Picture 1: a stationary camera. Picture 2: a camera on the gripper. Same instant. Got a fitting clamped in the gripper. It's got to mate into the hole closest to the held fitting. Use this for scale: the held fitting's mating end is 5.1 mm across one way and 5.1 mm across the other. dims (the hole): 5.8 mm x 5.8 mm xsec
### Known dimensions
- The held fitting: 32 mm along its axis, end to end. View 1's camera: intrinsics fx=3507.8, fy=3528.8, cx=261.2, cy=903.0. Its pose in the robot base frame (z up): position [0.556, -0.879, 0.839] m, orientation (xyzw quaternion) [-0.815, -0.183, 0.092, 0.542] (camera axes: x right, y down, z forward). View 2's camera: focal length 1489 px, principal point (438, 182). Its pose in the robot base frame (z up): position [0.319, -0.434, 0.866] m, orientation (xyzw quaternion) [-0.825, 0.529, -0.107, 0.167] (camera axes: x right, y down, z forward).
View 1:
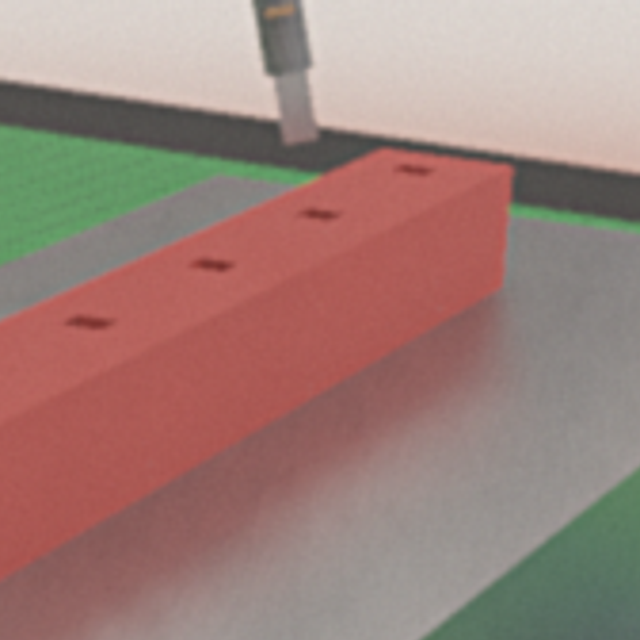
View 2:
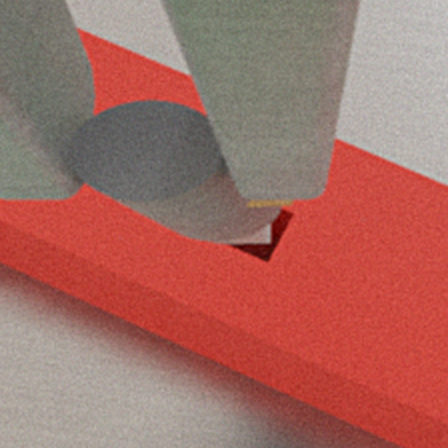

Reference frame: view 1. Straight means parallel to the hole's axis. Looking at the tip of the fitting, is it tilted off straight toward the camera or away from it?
Toward
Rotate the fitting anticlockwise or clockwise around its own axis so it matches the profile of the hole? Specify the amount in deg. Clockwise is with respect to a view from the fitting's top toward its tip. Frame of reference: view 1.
Clockwise, 25 degrees
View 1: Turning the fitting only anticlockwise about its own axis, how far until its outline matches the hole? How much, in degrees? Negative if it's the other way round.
-25
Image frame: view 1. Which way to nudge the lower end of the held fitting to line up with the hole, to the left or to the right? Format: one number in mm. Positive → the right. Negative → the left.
3
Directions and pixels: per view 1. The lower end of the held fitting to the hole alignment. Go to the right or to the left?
Right
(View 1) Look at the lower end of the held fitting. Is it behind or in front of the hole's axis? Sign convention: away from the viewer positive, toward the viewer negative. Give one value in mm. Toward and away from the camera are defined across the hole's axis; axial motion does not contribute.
0
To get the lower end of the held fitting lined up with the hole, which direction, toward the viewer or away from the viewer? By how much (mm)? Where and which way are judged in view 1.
0 mm
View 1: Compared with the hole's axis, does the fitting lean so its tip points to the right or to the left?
Right
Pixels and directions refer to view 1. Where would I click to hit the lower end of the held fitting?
(301, 140)
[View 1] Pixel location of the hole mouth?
(319, 214)
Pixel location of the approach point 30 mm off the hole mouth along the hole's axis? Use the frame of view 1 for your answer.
(330, 9)
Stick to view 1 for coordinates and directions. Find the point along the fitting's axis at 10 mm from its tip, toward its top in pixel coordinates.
(289, 71)
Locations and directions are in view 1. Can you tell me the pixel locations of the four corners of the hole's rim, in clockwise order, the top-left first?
(293, 215), (308, 208), (344, 213), (329, 220)
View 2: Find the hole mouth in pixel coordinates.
(255, 226)
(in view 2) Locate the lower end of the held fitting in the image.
(244, 216)
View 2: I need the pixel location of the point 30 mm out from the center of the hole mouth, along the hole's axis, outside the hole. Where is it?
(214, 94)
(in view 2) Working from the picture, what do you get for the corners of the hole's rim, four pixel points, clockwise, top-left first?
(243, 191), (294, 213), (268, 263), (216, 240)
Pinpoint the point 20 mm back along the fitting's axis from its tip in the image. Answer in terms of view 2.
(189, 179)
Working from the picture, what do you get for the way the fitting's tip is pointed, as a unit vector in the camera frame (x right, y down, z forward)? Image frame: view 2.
[0.09, 0.17, 0.98]
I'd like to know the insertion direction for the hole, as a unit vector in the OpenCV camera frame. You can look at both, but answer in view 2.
[0.00, 0.39, 0.92]
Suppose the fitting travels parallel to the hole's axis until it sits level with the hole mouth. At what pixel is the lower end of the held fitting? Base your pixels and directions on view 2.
(257, 257)
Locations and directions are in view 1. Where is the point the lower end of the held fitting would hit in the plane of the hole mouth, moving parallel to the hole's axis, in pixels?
(297, 214)
